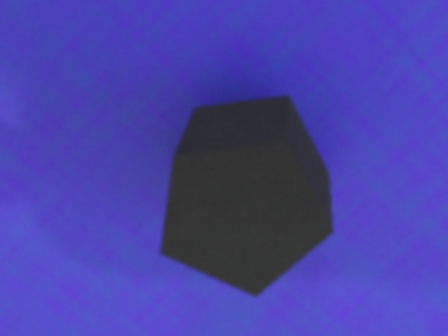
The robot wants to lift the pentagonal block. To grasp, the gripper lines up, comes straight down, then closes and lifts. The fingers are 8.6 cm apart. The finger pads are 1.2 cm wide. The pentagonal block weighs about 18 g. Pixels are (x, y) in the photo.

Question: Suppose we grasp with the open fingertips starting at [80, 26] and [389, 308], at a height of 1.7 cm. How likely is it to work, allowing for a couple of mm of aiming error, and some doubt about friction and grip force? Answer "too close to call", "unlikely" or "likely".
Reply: likely
